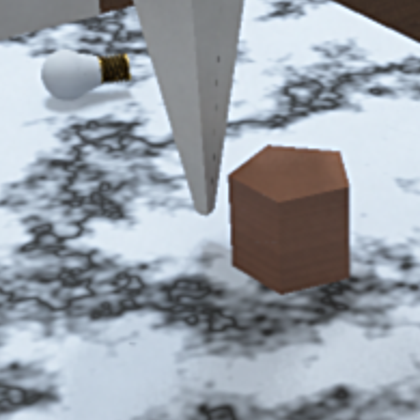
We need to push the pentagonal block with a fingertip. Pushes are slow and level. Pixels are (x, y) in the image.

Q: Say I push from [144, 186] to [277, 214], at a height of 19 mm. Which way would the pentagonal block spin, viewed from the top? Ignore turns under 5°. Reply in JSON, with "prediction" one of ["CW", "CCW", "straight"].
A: {"prediction": "straight"}
